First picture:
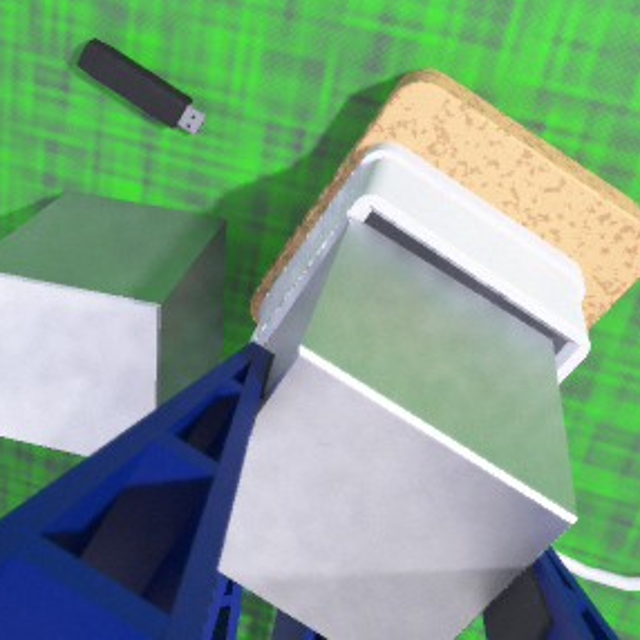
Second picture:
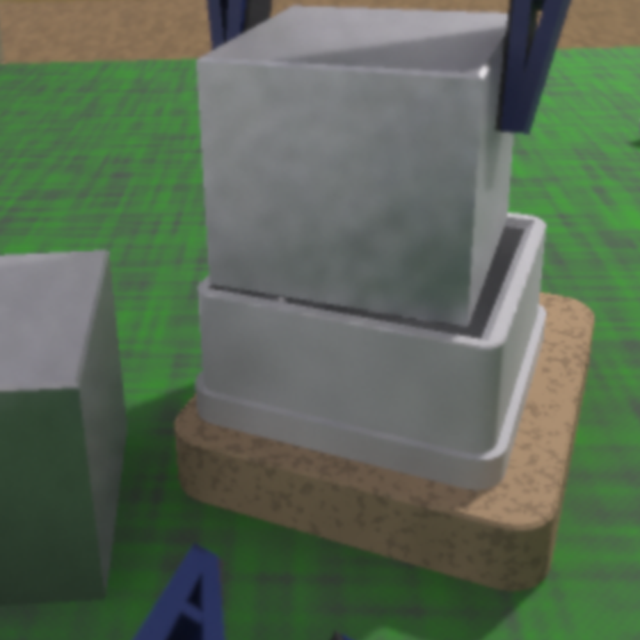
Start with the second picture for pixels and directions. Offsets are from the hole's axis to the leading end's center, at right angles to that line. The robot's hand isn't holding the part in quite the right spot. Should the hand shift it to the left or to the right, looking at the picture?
It should shift it to the right.
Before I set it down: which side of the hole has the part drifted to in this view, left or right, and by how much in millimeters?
Left, 3 millimeters
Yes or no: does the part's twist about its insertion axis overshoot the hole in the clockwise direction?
No
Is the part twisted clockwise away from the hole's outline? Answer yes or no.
No
